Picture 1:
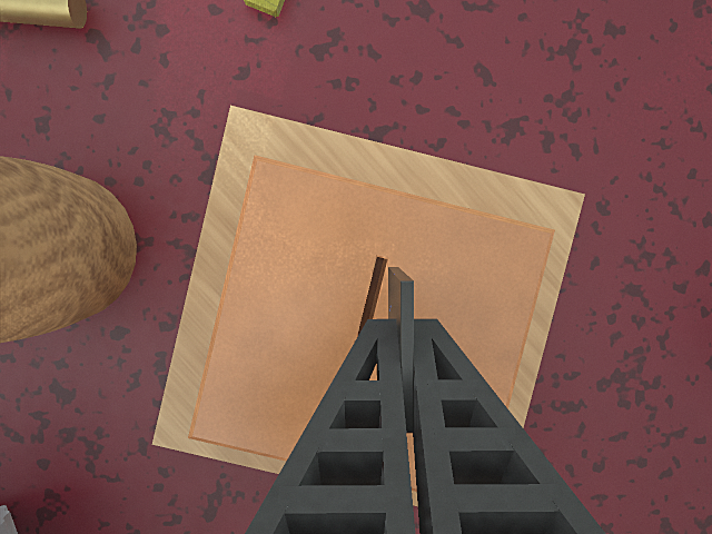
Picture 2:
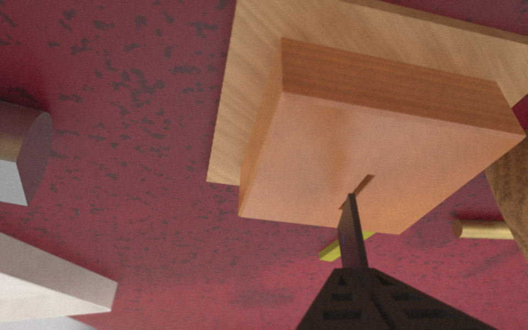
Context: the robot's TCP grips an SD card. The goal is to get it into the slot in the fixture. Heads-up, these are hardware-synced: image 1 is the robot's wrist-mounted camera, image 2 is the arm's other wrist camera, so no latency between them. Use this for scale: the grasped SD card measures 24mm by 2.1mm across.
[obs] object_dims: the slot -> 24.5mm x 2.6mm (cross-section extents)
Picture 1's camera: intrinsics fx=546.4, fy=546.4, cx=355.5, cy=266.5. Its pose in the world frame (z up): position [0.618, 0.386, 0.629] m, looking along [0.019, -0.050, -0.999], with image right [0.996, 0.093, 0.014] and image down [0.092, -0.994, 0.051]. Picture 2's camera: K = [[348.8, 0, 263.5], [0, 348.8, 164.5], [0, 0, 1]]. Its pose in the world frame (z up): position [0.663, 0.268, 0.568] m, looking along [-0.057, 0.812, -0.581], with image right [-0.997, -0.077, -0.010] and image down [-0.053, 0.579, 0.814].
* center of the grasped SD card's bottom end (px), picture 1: (393, 322)
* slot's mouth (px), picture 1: (369, 310)
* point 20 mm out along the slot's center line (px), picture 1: (373, 323)
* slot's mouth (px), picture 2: (355, 194)
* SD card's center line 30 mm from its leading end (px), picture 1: (406, 355)

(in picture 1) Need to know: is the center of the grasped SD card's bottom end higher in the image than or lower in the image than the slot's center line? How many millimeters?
lower, 1.7 mm

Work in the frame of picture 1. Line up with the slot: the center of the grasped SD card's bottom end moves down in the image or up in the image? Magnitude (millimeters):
up, 1.7 mm
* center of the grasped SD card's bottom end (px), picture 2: (345, 211)
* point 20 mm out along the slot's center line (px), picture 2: (364, 248)
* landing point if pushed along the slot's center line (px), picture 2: (342, 191)

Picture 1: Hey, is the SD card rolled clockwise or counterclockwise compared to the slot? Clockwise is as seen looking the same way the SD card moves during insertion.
counterclockwise
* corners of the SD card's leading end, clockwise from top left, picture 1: (388, 266), (398, 266), (398, 378), (388, 378)
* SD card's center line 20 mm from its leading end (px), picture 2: (354, 270)
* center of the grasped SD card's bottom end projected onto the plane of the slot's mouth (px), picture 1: (390, 317)
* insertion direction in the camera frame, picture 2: [0.01, -0.81, 0.58]

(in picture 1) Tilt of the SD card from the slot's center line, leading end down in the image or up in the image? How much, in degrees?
up, 1°
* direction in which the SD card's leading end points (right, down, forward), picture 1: [0.00, -0.07, 1.00]

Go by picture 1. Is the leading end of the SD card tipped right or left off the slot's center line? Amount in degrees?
right, 1°

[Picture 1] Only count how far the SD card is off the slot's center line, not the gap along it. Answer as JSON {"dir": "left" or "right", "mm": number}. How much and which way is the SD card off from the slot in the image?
{"dir": "right", "mm": 4.8}

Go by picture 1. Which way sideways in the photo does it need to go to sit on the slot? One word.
left
